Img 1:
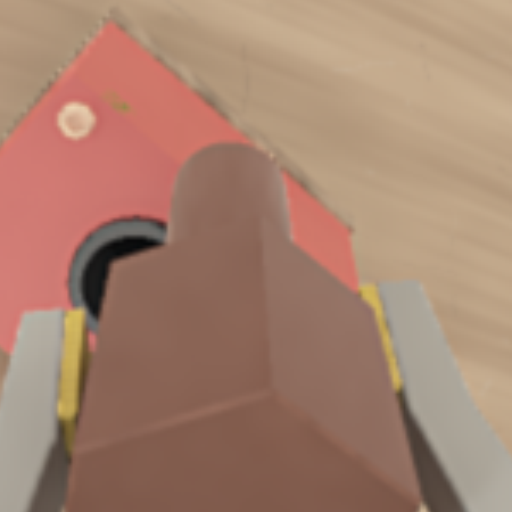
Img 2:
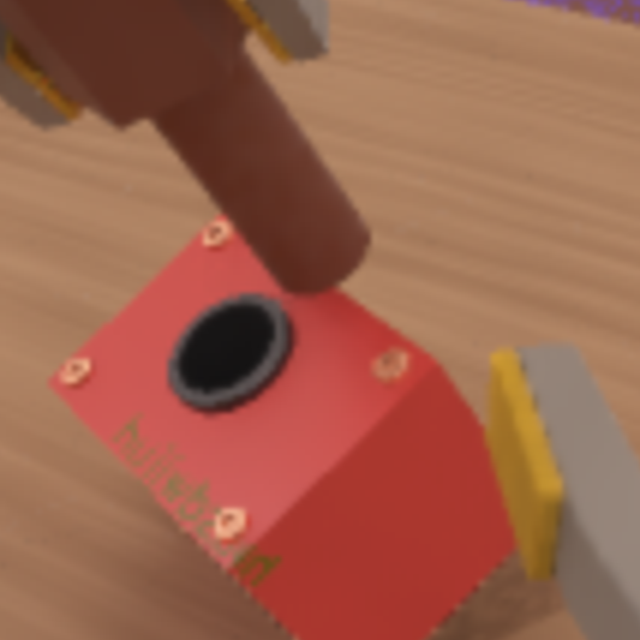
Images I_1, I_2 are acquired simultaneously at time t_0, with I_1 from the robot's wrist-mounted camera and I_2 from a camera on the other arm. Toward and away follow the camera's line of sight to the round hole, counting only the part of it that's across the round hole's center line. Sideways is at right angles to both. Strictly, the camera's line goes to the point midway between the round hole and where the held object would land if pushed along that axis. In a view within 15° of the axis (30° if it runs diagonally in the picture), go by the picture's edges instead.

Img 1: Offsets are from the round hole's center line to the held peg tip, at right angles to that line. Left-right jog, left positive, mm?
12.5 mm

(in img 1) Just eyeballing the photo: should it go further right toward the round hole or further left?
It should go further left.

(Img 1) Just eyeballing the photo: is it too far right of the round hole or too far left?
It's too far right.

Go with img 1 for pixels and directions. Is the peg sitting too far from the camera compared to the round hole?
No

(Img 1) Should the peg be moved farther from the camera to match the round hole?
Yes

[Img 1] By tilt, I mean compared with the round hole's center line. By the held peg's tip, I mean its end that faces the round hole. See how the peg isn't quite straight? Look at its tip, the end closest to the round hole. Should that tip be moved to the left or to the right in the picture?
Right

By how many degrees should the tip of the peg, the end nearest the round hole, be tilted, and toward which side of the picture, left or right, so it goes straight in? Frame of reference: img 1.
2° to the right

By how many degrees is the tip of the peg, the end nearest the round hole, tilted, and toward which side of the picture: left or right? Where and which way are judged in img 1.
2° to the left
